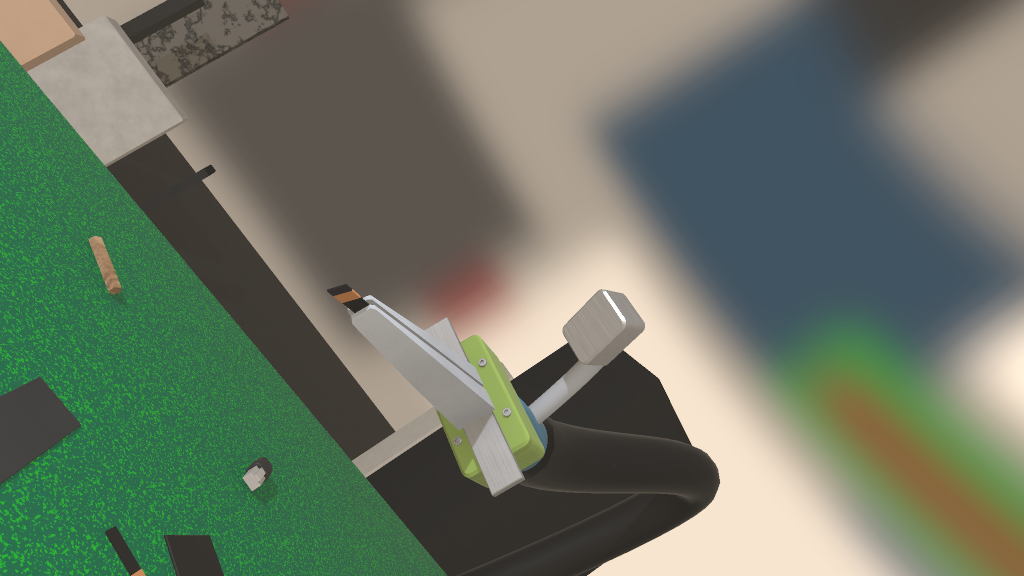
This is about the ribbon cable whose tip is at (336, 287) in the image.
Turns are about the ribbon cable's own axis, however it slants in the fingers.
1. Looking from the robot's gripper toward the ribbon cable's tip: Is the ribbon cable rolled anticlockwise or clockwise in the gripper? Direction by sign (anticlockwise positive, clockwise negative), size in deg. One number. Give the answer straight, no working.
18
